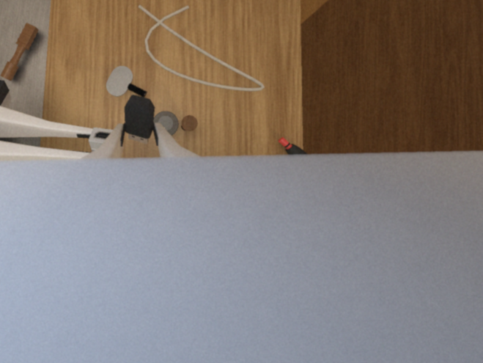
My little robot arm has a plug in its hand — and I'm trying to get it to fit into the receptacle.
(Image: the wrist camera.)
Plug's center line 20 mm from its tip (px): (139, 120)
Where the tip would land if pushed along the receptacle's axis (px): (138, 145)
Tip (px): (138, 139)
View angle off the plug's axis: 36°

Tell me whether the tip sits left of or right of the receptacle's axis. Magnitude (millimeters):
23.8 mm right

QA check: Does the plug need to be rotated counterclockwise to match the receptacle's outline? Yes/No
Yes

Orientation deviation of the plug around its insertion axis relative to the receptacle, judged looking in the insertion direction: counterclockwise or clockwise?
clockwise
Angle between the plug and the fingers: 54°

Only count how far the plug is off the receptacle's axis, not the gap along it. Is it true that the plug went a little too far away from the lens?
No

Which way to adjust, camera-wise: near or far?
Far.

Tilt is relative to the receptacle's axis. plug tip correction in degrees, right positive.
2
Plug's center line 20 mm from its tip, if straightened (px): (138, 120)

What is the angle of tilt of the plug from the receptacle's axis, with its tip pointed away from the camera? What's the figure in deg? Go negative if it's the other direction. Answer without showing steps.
0
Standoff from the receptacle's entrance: 7.3 mm
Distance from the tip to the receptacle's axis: 26.8 mm
